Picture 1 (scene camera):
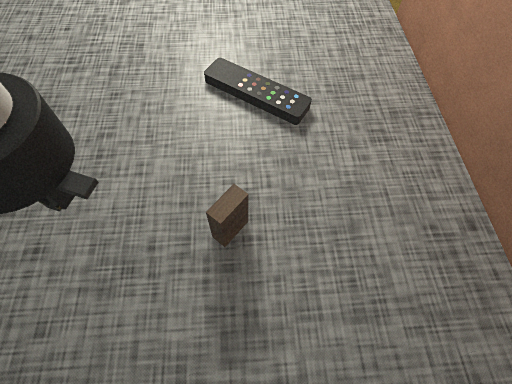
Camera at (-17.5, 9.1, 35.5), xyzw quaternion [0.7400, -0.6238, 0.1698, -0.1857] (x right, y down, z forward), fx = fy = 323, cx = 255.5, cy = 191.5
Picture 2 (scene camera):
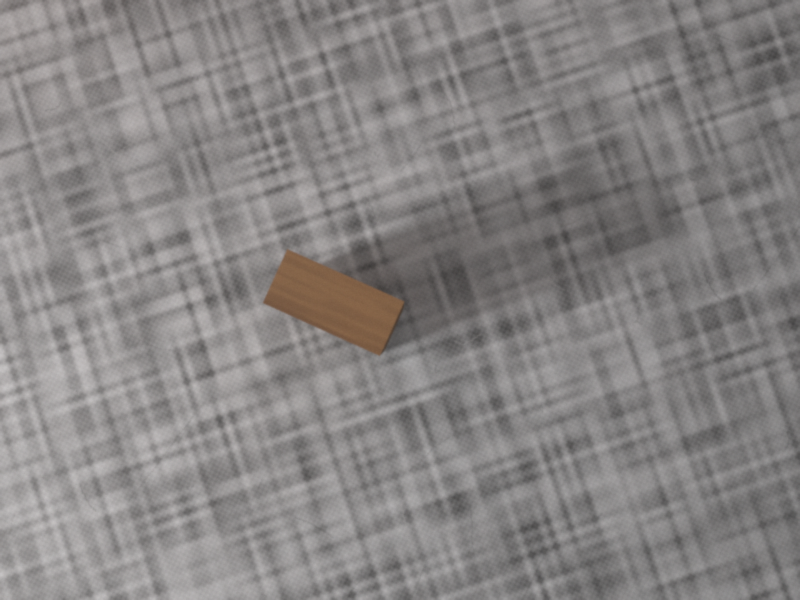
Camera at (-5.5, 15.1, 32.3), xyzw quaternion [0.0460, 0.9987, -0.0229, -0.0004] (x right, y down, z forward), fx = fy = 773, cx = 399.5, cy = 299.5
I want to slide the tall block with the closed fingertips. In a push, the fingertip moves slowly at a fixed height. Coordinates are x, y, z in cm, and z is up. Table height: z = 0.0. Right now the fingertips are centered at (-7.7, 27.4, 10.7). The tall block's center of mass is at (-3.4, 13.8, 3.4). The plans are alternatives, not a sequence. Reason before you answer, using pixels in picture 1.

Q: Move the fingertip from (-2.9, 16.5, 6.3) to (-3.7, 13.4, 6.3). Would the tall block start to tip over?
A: Center of mass: (229, 217)
Path: (203, 197) to (230, 208)
The push is 6.3 cm up, and the edge of the base is 1.1 cm past the center of mass.
Tipping takes table friction over about 0.2, and most tables have more.
Answer: Yes

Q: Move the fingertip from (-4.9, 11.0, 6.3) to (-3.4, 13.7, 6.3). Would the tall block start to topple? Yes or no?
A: Center of mass: (229, 217)
Path: (252, 223) to (228, 205)
The push is 6.3 cm up, and the edge of the base is 1.0 cm past the center of mass.
Tipping takes table friction over about 0.2, and most tables have more.
Answer: Yes

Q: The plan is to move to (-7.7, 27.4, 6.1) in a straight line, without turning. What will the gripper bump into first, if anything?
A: Path of the gripper's tip: (58, 201) to (82, 223)
Height above the table: 10.7 cm to 6.1 cm
Nothing is in the way.
Answer: Nothing

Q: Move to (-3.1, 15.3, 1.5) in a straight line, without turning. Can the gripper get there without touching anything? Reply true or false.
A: Path of the gripper's tip: (58, 201) to (218, 220)
Height above the table: 10.7 cm to 1.5 cm
After 12.3 cm, a finger hits the tall block at (205, 212).
Answer: false
